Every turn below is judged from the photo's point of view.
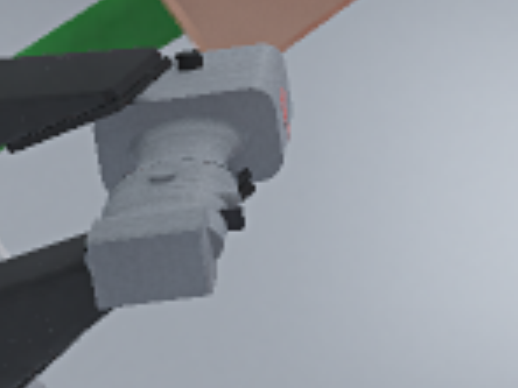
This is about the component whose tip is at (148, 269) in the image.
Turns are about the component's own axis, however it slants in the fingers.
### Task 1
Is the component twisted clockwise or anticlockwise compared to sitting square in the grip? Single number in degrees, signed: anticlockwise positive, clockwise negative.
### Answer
-26
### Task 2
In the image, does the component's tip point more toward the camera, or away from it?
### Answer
Toward
